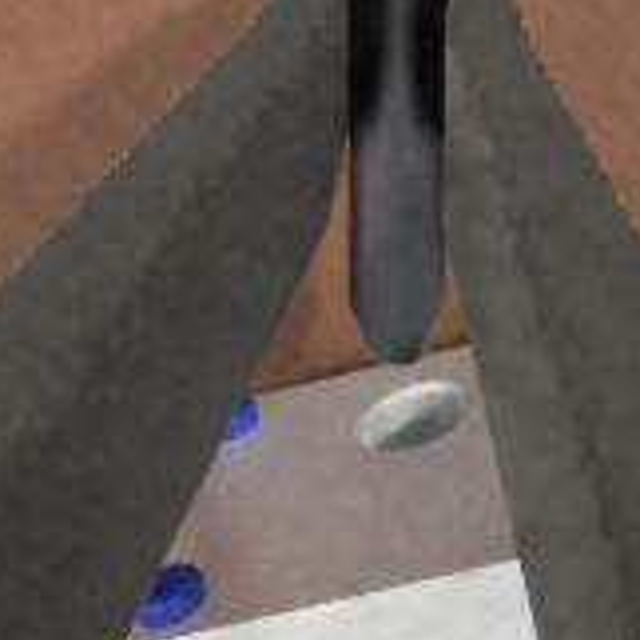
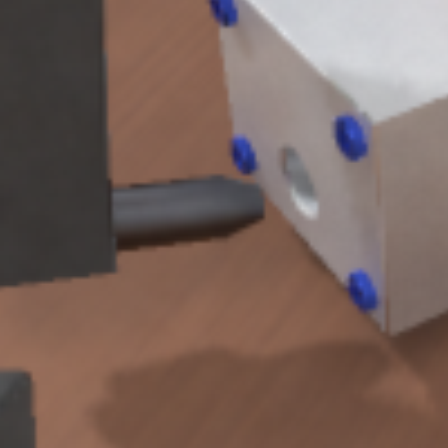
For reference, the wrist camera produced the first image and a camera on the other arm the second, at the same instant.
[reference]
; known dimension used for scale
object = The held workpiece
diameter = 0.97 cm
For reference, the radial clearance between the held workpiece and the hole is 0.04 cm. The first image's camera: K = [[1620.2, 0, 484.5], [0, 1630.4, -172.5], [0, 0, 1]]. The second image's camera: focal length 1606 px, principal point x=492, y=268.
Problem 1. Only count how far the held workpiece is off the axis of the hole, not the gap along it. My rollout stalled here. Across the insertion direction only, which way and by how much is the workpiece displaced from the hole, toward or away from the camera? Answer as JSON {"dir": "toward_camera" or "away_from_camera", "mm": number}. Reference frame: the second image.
{"dir": "away_from_camera", "mm": 0.7}

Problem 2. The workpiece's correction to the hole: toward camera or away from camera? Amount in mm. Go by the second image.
Toward camera, 0.7 mm.

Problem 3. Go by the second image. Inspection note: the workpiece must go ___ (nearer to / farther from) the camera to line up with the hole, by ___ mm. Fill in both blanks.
Nearer to, 0.7 mm

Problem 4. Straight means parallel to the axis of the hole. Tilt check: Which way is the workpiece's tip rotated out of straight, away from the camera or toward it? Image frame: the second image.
The tip is rotated 8° toward the camera.

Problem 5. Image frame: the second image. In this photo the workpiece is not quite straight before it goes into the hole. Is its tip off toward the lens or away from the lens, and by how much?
Toward the lens, 8°

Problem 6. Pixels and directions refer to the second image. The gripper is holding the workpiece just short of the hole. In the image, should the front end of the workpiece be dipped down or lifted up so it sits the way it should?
up

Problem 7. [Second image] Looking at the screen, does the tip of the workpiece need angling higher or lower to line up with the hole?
Higher

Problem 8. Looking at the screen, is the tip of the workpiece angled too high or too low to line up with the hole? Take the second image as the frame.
Too low
